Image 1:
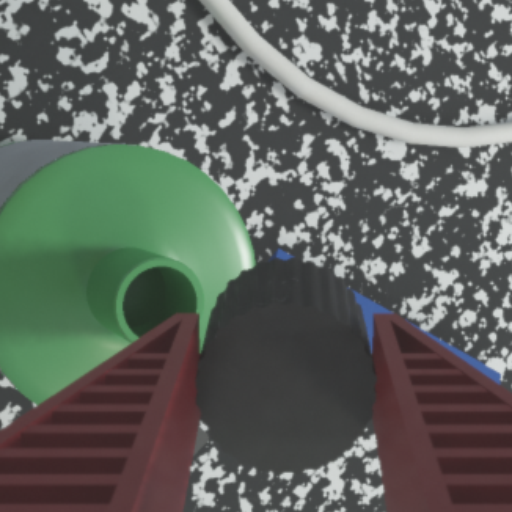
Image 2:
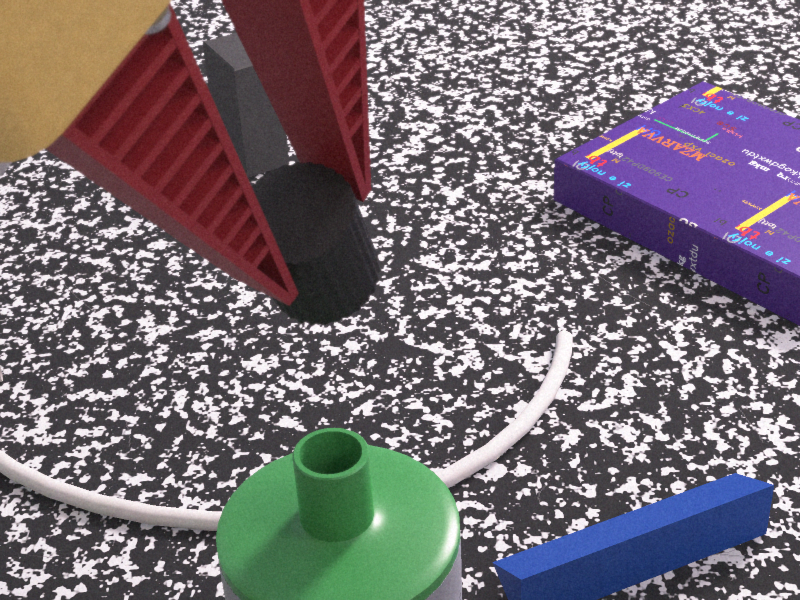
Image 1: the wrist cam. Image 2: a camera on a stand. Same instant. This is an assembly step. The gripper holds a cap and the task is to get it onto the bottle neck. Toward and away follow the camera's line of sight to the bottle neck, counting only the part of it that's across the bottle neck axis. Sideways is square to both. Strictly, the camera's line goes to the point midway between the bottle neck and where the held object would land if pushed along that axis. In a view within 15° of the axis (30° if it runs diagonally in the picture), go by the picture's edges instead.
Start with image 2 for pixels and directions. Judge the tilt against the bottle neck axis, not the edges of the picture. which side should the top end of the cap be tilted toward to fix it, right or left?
right
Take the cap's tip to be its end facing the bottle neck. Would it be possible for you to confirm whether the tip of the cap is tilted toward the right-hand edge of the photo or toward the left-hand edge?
It is tilted toward the right-hand edge.
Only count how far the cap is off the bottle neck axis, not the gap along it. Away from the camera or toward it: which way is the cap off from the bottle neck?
away
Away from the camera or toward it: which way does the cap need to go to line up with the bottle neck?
toward
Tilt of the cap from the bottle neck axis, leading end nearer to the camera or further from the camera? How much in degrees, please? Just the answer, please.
Further, 23°
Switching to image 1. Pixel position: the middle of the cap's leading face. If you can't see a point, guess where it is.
(286, 334)
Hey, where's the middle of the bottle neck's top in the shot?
(160, 304)
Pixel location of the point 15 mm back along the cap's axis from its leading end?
(286, 370)
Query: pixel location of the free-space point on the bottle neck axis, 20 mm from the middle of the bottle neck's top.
(200, 323)
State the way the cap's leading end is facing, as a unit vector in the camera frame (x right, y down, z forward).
[0.00, -0.26, 0.97]
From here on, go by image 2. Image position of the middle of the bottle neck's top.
(330, 452)
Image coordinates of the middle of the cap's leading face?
(324, 275)
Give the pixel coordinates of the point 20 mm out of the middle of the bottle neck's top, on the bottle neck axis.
(323, 377)
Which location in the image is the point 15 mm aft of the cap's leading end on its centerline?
(305, 234)
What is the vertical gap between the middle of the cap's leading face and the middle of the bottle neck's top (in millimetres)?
41 mm
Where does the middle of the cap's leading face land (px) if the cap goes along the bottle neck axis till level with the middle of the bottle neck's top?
(339, 436)
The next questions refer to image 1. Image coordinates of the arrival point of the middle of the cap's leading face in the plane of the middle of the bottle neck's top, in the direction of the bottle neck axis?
(187, 294)
